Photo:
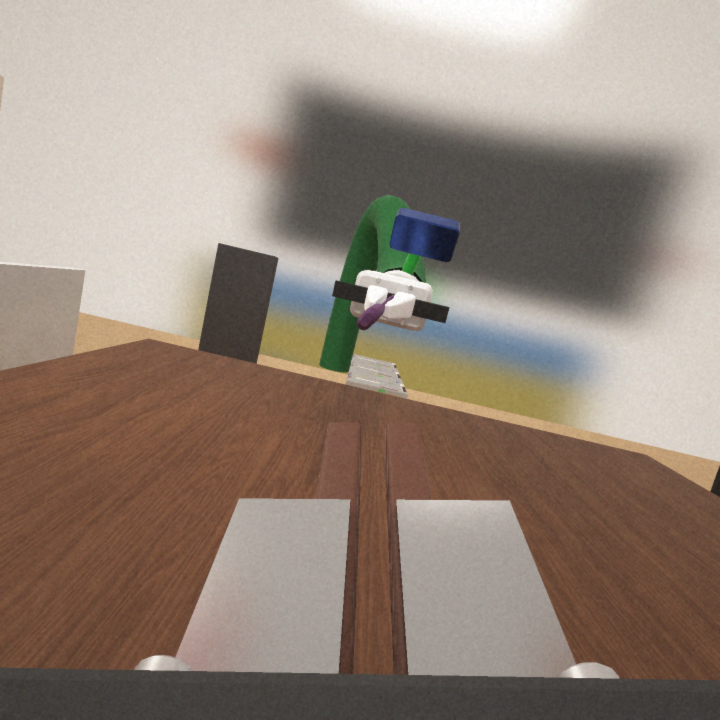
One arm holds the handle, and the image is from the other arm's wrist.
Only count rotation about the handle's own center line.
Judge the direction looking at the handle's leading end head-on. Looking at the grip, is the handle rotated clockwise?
Yes

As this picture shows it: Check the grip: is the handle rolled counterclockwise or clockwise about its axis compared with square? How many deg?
Clockwise, 27.1°

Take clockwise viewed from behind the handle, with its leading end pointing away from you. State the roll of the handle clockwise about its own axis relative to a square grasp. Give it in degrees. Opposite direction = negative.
-27.1
